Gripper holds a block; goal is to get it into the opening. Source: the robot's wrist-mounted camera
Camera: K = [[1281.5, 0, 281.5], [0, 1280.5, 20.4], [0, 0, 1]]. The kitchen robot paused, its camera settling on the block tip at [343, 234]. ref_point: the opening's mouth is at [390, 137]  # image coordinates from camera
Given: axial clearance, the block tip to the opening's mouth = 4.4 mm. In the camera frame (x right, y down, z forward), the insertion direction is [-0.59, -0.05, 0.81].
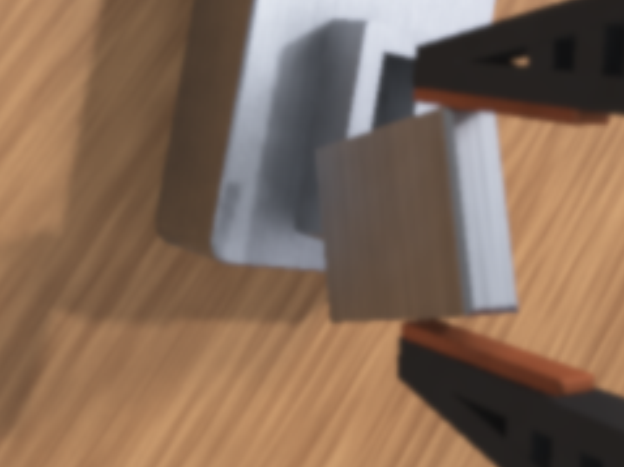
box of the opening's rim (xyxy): [355, 50, 423, 223]
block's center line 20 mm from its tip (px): [418, 220]
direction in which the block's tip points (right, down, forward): [-0.39, 0.23, 0.89]
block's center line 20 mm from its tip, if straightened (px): [450, 265]
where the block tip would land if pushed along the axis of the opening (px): [322, 228]
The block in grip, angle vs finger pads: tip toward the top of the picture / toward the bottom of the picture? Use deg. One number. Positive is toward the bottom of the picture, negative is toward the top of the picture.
15
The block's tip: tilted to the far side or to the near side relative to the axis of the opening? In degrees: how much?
far side, 16°
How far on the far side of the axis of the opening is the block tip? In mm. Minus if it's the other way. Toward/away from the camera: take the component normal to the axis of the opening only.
-8
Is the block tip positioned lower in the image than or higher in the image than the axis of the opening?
lower
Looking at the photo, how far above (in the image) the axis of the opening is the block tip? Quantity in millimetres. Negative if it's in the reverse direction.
-14
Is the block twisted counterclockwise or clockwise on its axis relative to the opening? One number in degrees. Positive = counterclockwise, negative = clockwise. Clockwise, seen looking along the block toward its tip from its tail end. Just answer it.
8
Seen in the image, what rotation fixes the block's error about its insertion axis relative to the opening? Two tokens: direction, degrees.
clockwise 8
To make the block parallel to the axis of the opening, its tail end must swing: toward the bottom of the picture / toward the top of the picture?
down
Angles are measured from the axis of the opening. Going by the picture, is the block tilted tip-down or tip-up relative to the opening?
tip-down
